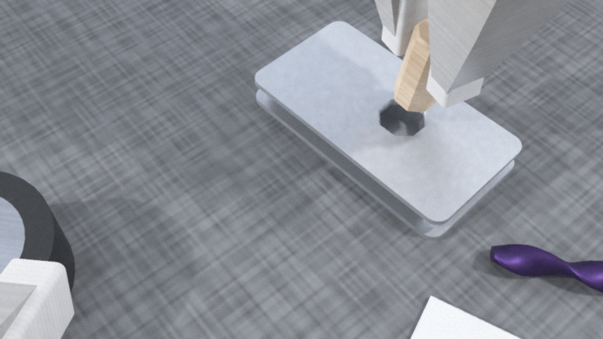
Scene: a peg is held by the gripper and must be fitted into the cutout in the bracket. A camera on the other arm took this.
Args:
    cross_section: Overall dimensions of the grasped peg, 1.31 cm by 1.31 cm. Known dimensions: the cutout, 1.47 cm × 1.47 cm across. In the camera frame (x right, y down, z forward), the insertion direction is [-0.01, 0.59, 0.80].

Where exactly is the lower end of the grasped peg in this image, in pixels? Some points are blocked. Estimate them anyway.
(413, 97)

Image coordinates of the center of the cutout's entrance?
(402, 117)

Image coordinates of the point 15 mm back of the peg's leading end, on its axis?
(425, 66)

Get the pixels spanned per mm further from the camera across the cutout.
2.3

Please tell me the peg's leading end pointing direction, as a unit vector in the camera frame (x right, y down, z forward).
[-0.09, 0.52, 0.85]

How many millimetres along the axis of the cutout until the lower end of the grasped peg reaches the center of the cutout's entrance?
6.2 mm

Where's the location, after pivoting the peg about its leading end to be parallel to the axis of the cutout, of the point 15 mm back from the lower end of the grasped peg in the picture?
(420, 63)

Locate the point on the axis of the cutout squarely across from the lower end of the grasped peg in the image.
(405, 104)

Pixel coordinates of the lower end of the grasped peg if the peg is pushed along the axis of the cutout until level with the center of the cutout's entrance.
(411, 109)

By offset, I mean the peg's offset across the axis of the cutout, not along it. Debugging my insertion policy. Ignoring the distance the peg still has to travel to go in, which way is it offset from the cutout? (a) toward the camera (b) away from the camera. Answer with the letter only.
b

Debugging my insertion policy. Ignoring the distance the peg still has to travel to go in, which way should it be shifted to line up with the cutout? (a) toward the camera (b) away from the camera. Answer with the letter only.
a

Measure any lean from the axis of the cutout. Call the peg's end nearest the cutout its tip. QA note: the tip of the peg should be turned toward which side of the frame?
Right

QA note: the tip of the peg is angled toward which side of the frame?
Left

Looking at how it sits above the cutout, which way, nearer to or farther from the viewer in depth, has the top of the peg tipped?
Toward the viewer

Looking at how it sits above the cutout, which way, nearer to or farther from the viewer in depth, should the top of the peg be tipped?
Away from the viewer
